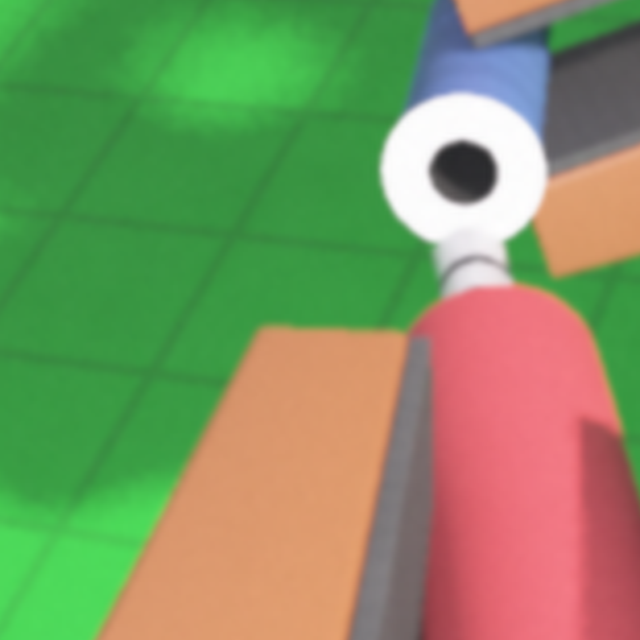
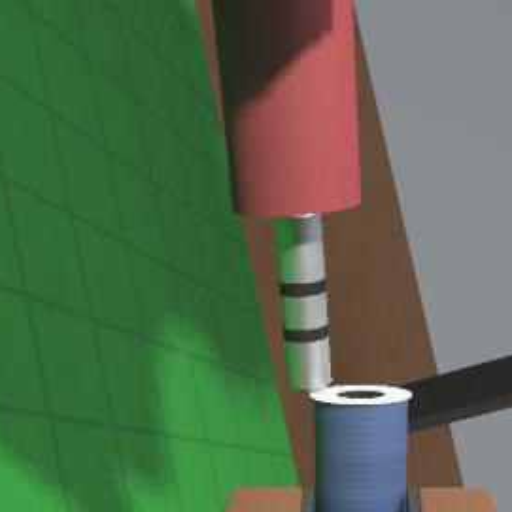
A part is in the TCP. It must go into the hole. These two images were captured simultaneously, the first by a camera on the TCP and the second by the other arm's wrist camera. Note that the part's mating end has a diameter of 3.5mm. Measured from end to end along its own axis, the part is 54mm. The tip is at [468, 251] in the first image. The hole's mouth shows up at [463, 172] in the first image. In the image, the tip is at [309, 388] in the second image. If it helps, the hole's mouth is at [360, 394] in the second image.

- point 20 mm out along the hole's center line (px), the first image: [431, 353]
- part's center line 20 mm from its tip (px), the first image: [509, 443]
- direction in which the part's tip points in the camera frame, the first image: [-0.10, -0.49, 0.87]
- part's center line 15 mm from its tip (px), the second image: [295, 191]
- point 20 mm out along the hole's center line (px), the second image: [361, 120]
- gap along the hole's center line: 0.3 mm
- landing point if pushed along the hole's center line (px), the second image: [309, 392]
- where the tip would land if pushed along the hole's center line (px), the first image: [468, 248]
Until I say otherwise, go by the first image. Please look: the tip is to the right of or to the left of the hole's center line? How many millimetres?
0.9 mm right
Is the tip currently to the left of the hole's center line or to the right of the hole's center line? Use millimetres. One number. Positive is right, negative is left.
0.9
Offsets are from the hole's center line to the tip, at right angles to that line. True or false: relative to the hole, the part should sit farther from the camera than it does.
False
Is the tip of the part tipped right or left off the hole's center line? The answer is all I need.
left
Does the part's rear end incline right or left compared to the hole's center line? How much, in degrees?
9° right
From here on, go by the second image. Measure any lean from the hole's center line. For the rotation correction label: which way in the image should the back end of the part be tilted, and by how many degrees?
Right, 3°
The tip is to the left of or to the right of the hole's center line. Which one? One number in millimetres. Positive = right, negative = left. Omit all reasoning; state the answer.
-4.0
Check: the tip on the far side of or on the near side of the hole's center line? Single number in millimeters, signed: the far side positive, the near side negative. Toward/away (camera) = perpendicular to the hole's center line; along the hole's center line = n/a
1.2
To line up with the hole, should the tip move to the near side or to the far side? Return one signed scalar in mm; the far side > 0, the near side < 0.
-1.2
